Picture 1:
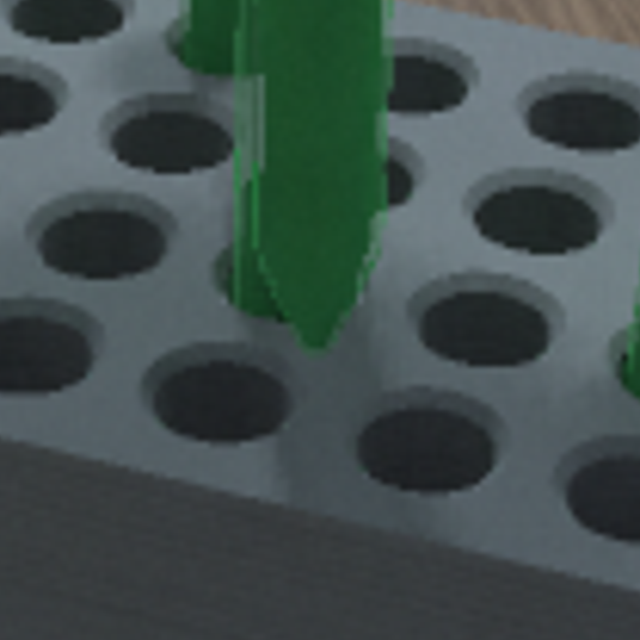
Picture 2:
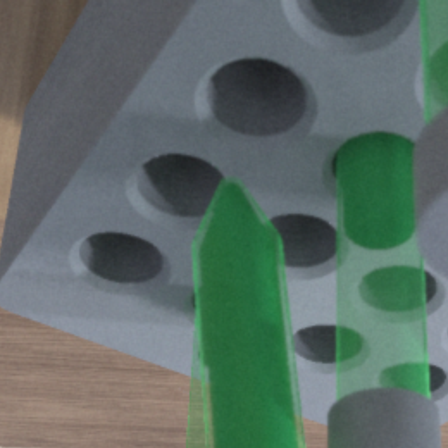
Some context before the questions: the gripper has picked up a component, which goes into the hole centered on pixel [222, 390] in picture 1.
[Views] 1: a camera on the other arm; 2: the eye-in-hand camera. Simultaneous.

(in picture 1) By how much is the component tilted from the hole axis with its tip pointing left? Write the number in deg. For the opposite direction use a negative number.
-1.1

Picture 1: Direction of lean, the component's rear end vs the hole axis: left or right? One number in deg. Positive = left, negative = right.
1.1

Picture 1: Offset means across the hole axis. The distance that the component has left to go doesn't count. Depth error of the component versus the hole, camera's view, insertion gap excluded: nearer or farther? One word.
nearer

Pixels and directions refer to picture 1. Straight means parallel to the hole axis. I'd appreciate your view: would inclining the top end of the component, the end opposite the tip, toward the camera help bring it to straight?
Yes
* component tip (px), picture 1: (314, 349)
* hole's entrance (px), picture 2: (256, 106)
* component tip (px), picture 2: (231, 183)
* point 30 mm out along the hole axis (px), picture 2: (246, 316)
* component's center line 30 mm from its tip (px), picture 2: (251, 395)
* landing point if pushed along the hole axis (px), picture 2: (233, 150)
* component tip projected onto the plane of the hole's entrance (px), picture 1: (311, 401)

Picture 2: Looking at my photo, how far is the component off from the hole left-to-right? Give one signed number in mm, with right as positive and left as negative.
-2.6 mm

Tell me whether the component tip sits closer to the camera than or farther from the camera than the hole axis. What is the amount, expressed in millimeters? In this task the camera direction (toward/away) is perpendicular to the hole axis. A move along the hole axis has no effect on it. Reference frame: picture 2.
farther, 7.4 mm

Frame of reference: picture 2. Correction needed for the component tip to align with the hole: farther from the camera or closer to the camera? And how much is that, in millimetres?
closer, 7.4 mm
